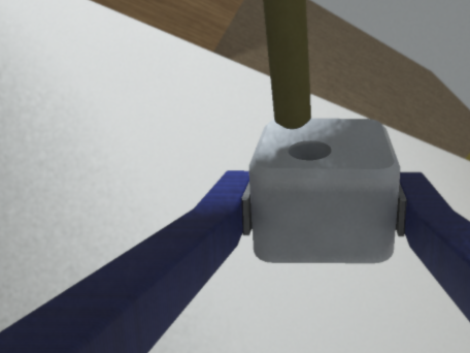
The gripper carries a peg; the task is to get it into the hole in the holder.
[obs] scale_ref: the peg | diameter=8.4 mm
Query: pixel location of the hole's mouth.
(309, 149)
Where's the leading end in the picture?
(293, 123)
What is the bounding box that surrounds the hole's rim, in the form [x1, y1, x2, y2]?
[287, 140, 331, 160]
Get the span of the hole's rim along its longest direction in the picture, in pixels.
43 px
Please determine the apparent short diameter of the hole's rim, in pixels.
20 px
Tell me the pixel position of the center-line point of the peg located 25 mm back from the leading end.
(285, 14)
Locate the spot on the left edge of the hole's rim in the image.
(287, 150)
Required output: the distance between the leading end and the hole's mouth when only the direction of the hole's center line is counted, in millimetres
6.3 mm
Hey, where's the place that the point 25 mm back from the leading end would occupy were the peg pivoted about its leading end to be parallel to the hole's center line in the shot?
(291, 11)
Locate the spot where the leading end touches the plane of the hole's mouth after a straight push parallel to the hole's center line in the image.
(293, 148)
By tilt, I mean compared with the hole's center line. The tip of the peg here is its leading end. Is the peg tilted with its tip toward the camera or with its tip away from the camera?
It's tilted 7° with its tip away from the camera.
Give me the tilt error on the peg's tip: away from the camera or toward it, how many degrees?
Away from the camera, 7°
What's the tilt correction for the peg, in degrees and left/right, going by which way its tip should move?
3° left
